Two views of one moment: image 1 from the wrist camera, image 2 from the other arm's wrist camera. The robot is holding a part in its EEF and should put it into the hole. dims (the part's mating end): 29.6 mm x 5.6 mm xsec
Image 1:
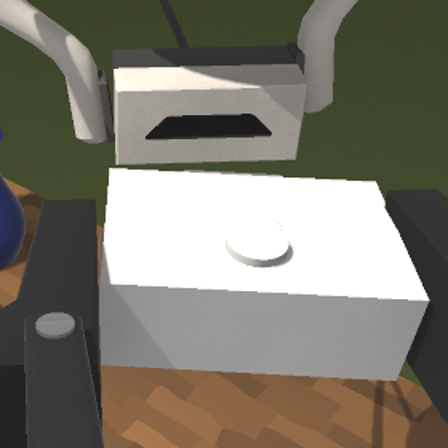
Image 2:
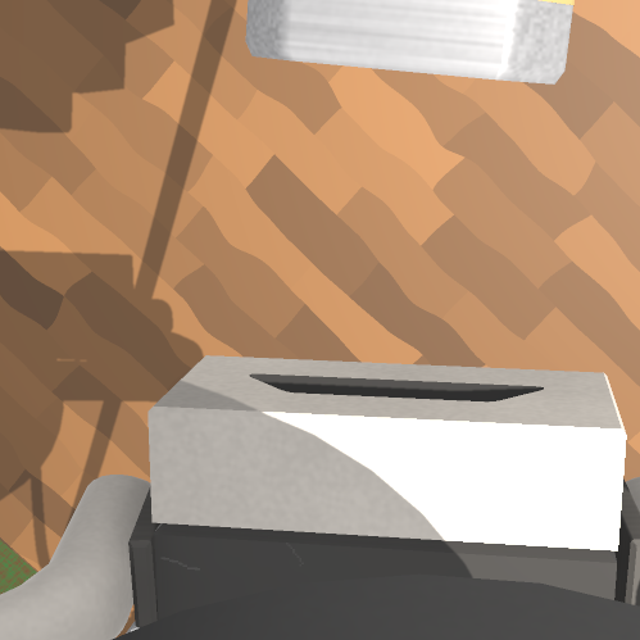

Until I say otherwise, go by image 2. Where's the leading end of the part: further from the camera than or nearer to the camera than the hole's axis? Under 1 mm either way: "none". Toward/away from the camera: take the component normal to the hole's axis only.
nearer

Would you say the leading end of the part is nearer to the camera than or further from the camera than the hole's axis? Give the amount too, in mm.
4.2 mm nearer

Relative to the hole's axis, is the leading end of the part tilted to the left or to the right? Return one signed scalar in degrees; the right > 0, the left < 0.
-4

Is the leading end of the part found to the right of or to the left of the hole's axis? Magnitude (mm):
0.1 mm left

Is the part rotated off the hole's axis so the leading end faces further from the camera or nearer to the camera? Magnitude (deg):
1 deg further

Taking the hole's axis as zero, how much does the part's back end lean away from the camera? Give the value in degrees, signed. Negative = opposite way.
-1

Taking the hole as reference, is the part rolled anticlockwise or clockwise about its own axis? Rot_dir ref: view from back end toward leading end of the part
clockwise
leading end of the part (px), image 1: (230, 183)
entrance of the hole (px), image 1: (209, 126)
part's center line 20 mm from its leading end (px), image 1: (240, 245)
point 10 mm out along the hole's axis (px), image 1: (215, 148)
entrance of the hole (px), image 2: (392, 388)
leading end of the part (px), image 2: (397, 70)
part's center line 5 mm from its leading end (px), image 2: (402, 12)
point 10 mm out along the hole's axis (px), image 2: (394, 290)
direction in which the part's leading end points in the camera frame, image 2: [-0.09, 0.96, 0.26]
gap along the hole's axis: 30.9 mm
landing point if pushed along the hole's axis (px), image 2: (390, 400)
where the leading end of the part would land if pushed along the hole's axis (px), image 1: (209, 110)

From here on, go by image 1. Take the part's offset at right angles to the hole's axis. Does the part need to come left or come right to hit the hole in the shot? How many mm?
Left, 1.0 mm

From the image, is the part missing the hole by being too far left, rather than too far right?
No
